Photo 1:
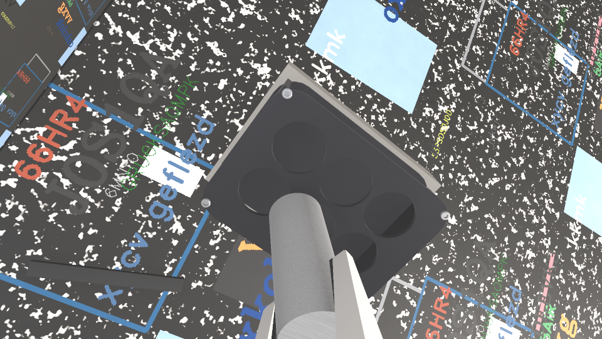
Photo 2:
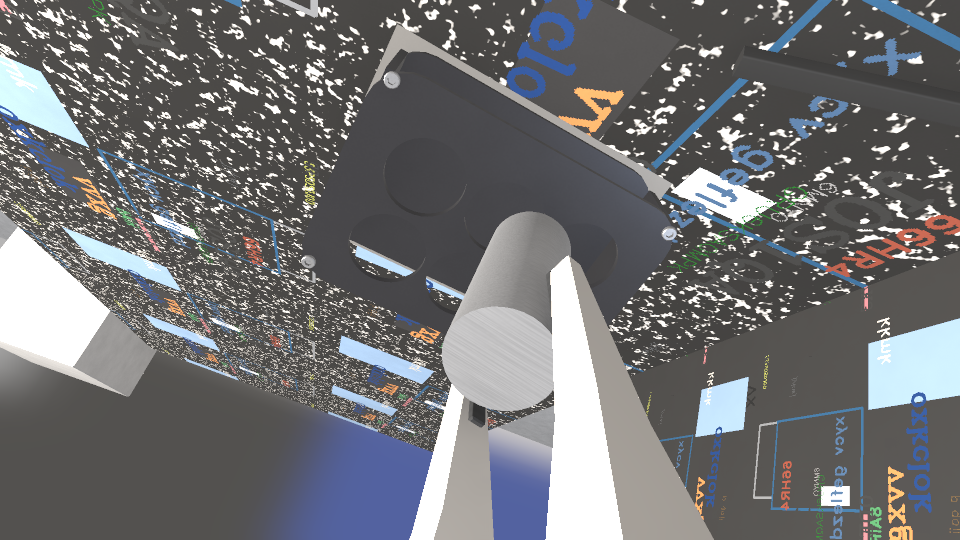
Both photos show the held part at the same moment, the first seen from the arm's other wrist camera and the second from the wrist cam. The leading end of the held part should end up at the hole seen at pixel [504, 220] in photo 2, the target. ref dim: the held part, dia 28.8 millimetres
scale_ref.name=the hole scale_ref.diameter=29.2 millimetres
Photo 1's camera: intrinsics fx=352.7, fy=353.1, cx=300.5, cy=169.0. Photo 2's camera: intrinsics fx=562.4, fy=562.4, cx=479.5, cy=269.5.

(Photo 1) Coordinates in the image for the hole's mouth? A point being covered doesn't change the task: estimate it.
[309, 224]
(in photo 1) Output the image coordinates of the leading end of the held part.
[295, 215]
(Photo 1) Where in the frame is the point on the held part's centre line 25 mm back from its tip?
[300, 246]
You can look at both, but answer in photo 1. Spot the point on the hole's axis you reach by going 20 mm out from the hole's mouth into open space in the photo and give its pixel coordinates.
[309, 243]
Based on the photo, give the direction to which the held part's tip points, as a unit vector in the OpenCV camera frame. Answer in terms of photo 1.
[-0.12, -0.48, 0.87]
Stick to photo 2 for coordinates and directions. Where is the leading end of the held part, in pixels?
[530, 250]
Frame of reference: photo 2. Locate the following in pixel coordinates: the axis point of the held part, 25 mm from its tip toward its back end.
[522, 277]
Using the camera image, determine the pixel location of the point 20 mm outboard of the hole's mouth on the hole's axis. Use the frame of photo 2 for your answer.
[505, 246]
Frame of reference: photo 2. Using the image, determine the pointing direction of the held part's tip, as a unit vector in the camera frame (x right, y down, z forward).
[0.18, -0.38, 0.91]
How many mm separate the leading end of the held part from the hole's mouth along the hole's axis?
7.4 mm
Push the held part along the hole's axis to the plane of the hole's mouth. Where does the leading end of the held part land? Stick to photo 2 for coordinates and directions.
[529, 240]
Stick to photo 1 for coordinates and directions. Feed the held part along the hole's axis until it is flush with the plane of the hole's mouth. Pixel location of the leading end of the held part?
[296, 209]
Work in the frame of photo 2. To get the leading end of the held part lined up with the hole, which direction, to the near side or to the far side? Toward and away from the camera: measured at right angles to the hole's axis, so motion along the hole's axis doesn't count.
Near side
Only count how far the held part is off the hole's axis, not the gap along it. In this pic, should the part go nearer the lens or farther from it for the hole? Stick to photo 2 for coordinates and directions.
Nearer
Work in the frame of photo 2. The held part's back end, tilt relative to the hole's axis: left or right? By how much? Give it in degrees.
8.2° left
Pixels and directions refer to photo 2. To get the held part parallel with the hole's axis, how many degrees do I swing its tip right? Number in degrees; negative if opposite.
-8.2
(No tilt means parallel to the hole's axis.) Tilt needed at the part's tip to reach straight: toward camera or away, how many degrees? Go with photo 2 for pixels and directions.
Toward, 8.7°
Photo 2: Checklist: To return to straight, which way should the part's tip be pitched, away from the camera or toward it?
The tip should be pitched 8.7° toward the camera.
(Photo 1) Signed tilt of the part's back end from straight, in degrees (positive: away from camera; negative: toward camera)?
+8.8°
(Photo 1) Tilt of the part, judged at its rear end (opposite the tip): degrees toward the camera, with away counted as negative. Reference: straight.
-8.8°
